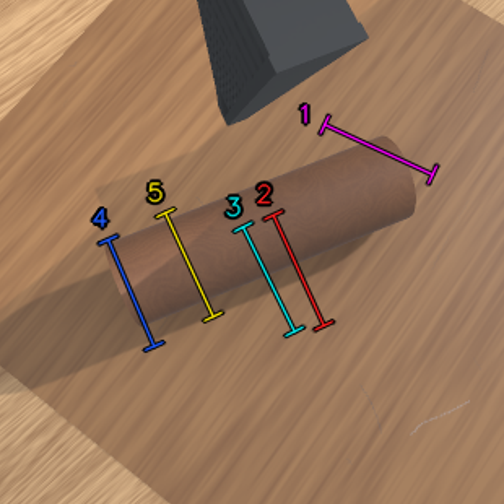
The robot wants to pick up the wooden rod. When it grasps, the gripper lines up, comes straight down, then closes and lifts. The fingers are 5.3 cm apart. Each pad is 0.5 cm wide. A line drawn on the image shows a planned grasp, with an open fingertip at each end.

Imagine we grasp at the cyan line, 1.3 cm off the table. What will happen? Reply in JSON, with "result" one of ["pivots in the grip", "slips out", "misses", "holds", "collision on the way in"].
{"result": "collision on the way in"}
